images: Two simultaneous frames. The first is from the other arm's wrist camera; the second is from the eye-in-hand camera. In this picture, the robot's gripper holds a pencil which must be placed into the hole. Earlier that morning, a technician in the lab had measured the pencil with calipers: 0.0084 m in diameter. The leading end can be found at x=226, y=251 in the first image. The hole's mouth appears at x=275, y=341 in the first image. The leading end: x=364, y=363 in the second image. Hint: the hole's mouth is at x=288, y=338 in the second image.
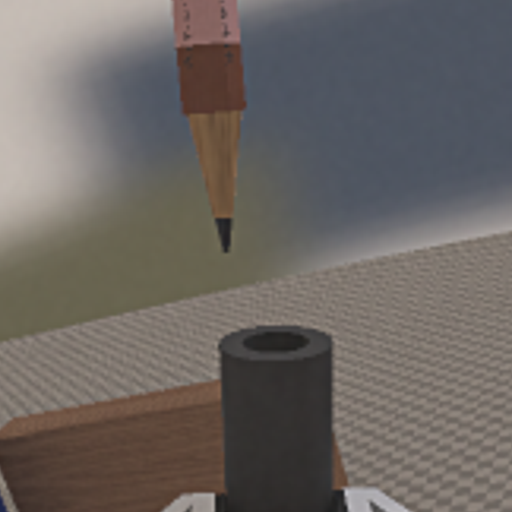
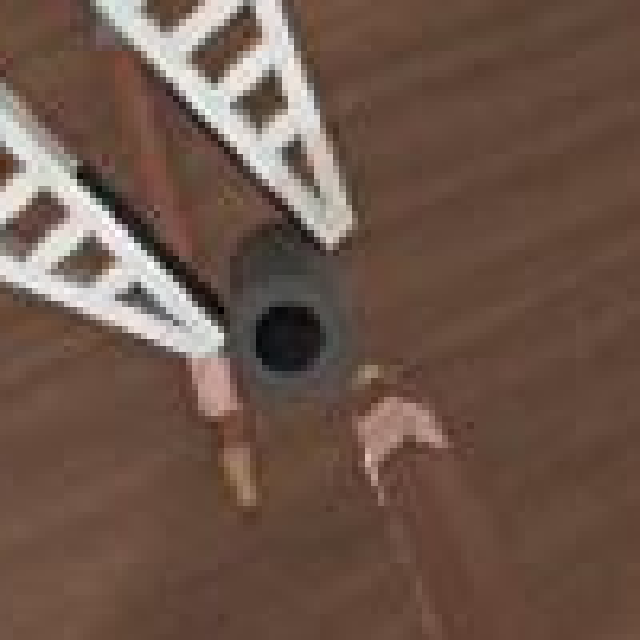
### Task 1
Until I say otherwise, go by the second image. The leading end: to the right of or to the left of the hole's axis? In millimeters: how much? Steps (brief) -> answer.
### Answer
Leading end at x=364, y=363, hole at x=288, y=338
Gap along the axis ≈ 11.0 mm
Pushed straight in, it lands at x=359, y=341
Its miss has a component of 71.1 px right
Scale that way ≈ 8.32 px/mm
Offset = 71.1 / 8.32 = 8.5 mm
So: Right, 8.5 mm

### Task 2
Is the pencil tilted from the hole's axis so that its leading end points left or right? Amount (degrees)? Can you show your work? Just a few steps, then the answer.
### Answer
Leading end at x=364, y=363
50 mm back along its center line: x=428, y=505
If it were straight, that would be at x=394, y=498
The difference has a component of 34.0 px right
At about 10.81 px/mm, that's 34.0 / 10.81 = 3.1 mm
Its rear end leans asin(3.1 / 50) = 4° that way, so its leading end points left
So: Left, 4 degrees
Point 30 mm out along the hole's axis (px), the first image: x=268, y=113
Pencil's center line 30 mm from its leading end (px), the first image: x=206, y=28
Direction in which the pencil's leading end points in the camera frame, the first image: [0.09, 0.93, 0.35]
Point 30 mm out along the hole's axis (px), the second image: x=293, y=405
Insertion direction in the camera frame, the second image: [-0.04, -0.38, 0.93]
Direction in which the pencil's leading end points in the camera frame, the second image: [-0.10, -0.39, 0.92]
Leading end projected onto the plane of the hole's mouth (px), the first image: x=229, y=329

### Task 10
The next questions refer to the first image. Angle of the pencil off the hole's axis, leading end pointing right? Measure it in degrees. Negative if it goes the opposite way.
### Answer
2
